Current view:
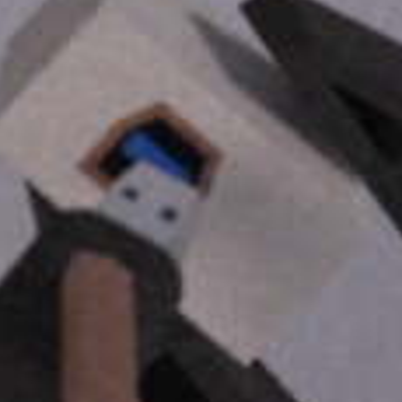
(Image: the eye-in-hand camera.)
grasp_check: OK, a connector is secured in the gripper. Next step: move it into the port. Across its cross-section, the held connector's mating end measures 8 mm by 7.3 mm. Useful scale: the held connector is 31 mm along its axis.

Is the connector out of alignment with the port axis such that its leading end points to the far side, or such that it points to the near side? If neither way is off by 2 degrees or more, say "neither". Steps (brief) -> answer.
Leading end at (156, 209)
20 mm back along its center line: (72, 326)
If it were straight, that would be at (155, 306)
The difference has a component of 27.6 px to the far side
At about 12.67 px/mm, that's 27.6 / 12.67 = 2.2 mm
Its rear end leans asin(2.2 / 20) = 6° that way, so its leading end points to the near side
Answer: Near side
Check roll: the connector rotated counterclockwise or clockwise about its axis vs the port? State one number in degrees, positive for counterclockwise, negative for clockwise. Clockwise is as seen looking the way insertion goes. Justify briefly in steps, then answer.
Across its leading end, its midline runs from (114, 186) to (198, 231)
Matched to the port, that would run from (121, 175) to (190, 242)
So it's rolled about 19° counterclockwise
Answer: 19
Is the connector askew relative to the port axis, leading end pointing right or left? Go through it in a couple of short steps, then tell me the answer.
Leading end at (156, 209)
20 mm back along its center line: (72, 326)
If it were straight, that would be at (155, 306)
The difference has a component of 83.1 px left
At about 13.48 px/mm, that's 83.1 / 13.48 = 6.2 mm
Its rear end leans asin(6.2 / 20) = 18° that way, so its leading end points right
Answer: Right
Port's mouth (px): (155, 166)
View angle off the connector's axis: 32 degrees
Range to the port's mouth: 17.4 cm
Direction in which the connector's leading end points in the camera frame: [0.37, -0.27, 0.89]
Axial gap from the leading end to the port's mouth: 10.6 mm
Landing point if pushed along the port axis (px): (156, 166)
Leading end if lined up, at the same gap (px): (155, 208)
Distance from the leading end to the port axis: 0.1 mm
